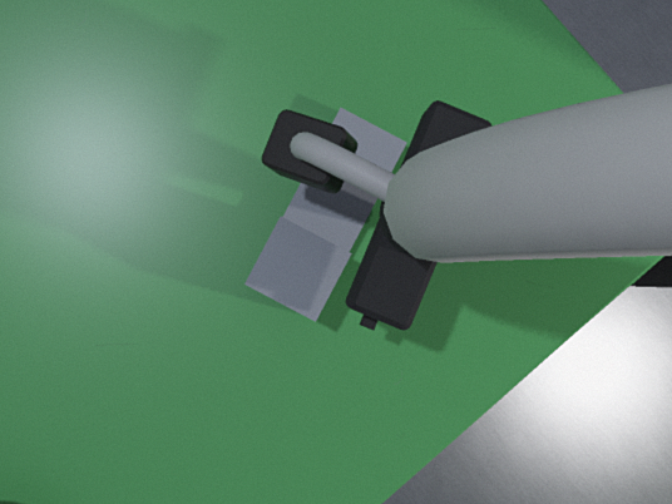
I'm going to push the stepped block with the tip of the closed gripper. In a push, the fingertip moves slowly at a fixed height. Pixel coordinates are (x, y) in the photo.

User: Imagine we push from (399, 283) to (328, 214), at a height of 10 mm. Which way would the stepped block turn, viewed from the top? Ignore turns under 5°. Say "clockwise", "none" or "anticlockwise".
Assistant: anticlockwise
